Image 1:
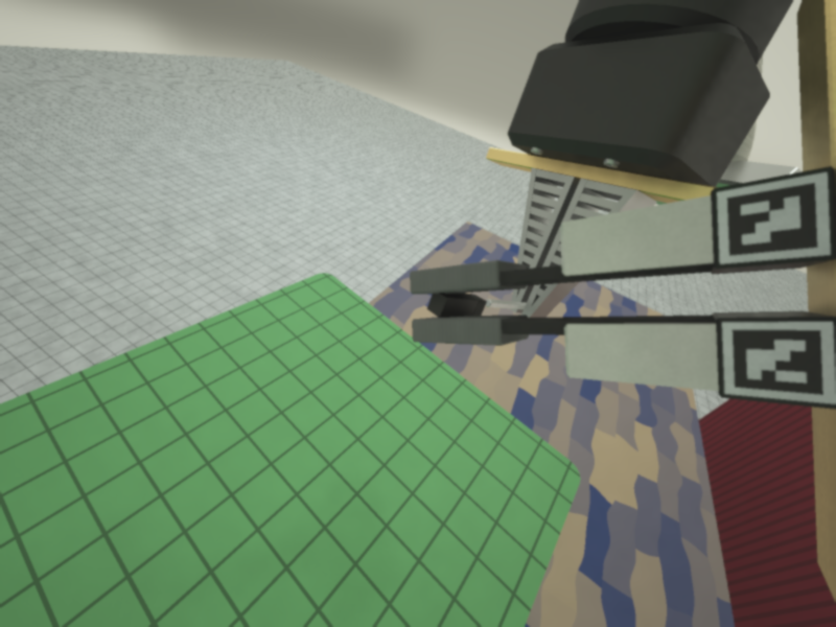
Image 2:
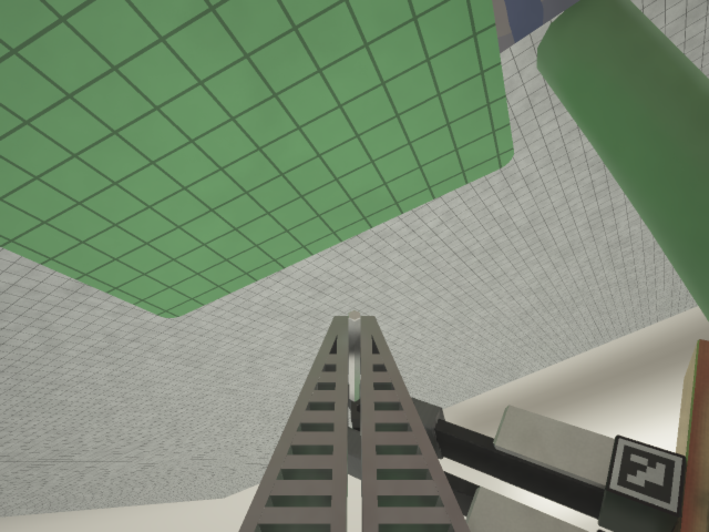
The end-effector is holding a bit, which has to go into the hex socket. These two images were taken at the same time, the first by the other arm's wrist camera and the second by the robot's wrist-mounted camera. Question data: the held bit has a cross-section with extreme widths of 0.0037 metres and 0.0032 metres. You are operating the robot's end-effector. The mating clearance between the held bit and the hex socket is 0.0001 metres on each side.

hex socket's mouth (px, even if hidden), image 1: [476, 306]
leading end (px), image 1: [487, 303]
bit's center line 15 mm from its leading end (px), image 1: [510, 305]
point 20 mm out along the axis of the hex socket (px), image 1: [504, 308]
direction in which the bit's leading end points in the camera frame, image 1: [-0.81, -0.05, -0.58]
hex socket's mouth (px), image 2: [362, 407]
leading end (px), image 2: [354, 396]
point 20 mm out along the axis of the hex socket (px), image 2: [356, 374]
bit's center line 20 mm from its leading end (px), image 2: [354, 362]
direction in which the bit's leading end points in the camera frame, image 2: [0.00, 0.70, 0.71]
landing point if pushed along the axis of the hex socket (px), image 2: [357, 411]
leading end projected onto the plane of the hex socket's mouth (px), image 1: [474, 301]

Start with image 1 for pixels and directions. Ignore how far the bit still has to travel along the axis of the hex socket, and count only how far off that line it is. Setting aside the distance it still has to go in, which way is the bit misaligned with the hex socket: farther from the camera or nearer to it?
Farther

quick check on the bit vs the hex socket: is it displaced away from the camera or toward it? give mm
away from the camera, 1 mm

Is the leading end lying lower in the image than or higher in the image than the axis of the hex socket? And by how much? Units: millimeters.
2 mm higher

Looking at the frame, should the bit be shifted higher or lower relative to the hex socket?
Lower

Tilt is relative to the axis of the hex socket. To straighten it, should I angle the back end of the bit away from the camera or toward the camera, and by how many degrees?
Away from the camera, 6 degrees

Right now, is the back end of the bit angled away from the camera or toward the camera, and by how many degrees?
Toward the camera, 6 degrees

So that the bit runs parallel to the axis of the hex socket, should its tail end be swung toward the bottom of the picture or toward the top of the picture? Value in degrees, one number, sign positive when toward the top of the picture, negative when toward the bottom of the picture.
0

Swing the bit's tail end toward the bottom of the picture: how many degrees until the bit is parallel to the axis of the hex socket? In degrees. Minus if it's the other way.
0
